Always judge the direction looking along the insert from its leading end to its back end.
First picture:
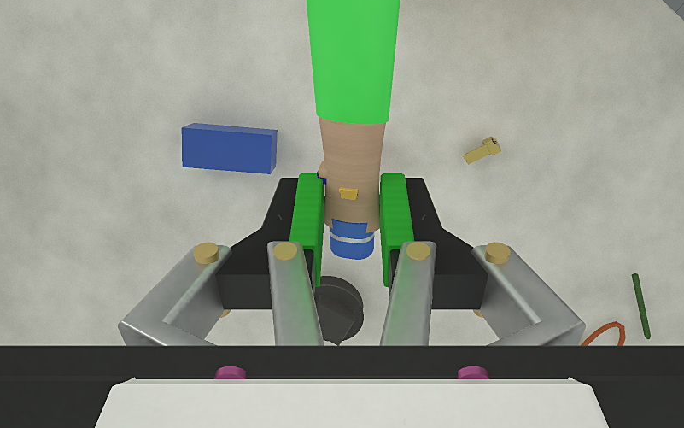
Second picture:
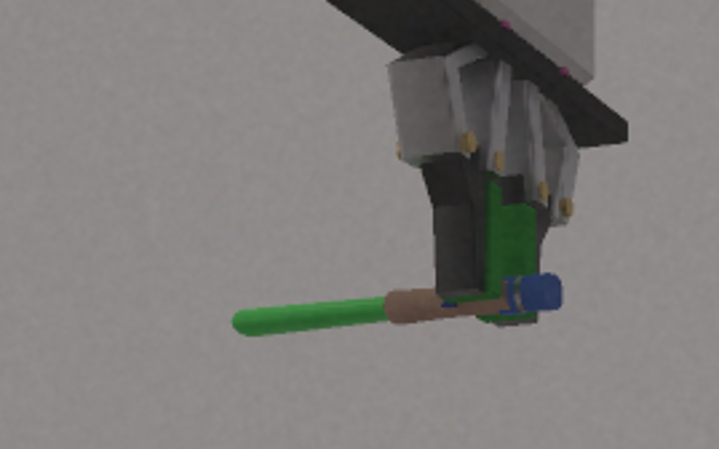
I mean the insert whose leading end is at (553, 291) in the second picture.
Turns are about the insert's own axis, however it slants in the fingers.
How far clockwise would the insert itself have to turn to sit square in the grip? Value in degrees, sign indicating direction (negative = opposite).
12
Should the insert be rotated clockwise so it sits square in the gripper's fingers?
yes
